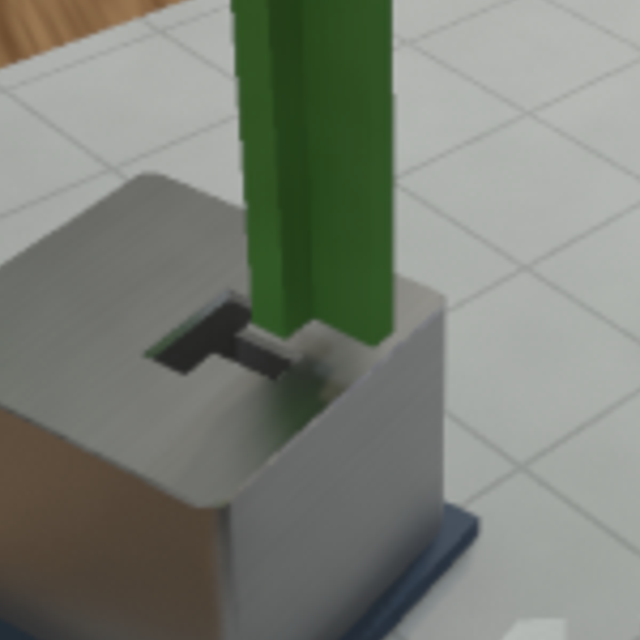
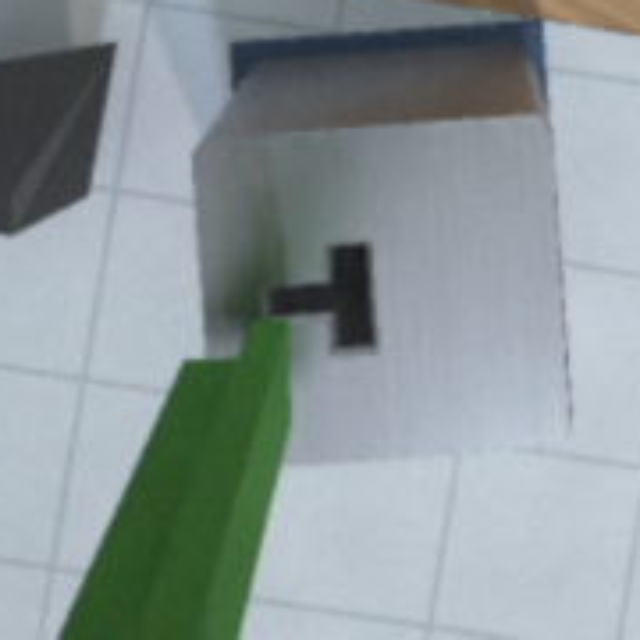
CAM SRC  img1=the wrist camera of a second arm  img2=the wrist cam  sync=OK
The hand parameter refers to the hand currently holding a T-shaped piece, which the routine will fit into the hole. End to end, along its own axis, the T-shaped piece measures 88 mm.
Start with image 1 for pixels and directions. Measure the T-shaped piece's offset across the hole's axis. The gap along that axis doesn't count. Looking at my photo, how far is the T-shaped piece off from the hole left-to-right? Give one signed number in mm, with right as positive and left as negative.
+15 mm
